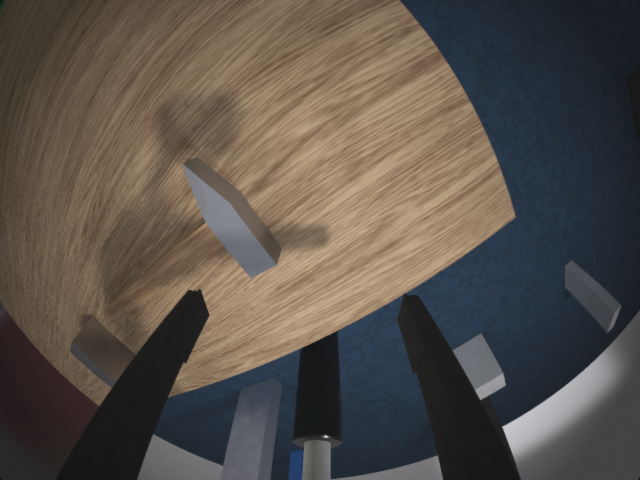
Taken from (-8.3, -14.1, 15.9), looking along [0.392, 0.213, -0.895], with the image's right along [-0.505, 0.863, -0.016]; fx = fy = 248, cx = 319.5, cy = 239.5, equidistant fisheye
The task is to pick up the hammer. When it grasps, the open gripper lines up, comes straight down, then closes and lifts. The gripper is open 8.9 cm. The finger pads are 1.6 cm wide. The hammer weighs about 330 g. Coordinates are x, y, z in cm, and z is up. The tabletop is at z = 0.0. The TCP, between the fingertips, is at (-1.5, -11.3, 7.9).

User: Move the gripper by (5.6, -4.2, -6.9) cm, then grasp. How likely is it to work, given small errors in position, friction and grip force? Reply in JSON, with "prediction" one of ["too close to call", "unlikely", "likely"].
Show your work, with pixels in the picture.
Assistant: Open fingertips: (177, 267) and (282, 271)
Their height above the table: 1.0 cm
Way in: a finger hits the hammer at (175, 278).
Answer: {"prediction": "unlikely"}
